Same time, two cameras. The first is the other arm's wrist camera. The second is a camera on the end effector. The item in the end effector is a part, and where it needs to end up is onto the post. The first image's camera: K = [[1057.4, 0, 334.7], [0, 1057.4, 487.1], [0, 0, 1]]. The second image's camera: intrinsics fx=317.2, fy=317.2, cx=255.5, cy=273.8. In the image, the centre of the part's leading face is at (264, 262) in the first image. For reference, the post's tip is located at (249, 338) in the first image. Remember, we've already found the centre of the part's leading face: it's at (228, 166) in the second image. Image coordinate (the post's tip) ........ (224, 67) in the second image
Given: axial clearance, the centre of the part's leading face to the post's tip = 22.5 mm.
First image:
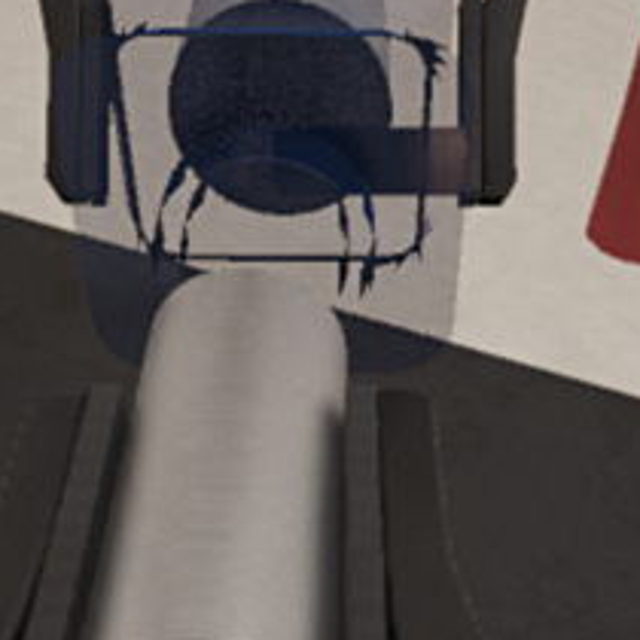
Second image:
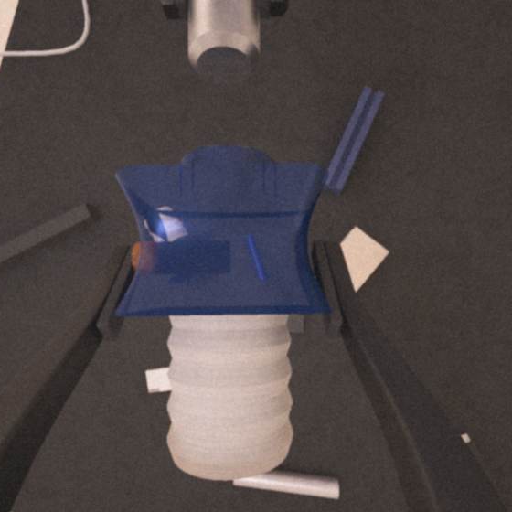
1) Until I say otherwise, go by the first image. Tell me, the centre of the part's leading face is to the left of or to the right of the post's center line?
right

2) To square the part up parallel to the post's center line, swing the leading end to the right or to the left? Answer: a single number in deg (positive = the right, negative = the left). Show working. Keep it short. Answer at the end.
Leading end at (264, 262)
50 mm back along its center line: (284, 76)
If it were straight, that would be at (284, 76)
The difference has a component of 0.0 px to the right
At about 6.95 px/mm, that's 0.0 / 6.95 = 0.0 mm
Its back end leans asin(0.0 / 50) = 0° that way
Answer: 0

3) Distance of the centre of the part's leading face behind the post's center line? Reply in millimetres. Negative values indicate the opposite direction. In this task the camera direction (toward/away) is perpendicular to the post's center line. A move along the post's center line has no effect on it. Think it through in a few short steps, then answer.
The first image: leading end at (264, 262), post at (249, 338)
The second image: leading end at (228, 166), post at (224, 67)
Let g be the gap along the axis, d the offset away from the first image's camera, and s the offset to the right in the first image
s ≈ 0.6 mm
In the first image it looks 8.5 mm out along the axis: 0.59 g - 0.81 d = 8.5
In the second image it looks 21.7 mm out along the axis: 0.8 g + 0.58 d + 0.14 s = 21.7
Solving: g = 22.7 mm, d = 6.0 mm
Answer: 6.0

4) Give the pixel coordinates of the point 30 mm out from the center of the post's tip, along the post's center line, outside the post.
(267, 179)

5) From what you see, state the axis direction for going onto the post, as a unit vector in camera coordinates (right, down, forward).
[-0.01, 0.69, -0.72]

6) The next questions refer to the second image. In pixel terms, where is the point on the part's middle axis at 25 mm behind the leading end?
(229, 261)

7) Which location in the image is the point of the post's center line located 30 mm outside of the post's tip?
(225, 186)

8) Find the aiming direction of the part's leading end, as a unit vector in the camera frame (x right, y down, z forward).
[-0.01, -1.00, 0.06]

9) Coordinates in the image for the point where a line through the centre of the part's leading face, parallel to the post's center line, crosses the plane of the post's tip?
(227, 83)

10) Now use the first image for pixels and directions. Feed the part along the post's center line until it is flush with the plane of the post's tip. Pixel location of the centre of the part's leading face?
(250, 390)

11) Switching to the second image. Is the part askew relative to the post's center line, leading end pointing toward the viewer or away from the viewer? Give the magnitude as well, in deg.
0°
